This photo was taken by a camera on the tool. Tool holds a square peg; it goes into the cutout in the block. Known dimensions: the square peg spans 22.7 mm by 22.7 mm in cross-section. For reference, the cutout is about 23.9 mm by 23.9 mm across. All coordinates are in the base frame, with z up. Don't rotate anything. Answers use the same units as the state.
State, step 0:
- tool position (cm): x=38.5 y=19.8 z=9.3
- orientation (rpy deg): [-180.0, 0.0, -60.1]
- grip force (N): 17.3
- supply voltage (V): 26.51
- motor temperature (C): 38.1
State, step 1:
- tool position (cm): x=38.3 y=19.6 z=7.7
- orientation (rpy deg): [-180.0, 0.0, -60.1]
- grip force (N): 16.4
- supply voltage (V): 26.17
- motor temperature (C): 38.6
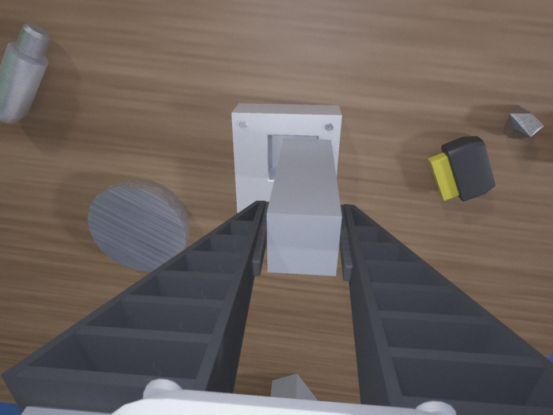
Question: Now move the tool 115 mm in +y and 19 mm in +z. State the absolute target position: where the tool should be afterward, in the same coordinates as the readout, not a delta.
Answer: x=38.3 y=31.1 z=9.6

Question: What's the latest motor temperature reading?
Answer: 38.6 C
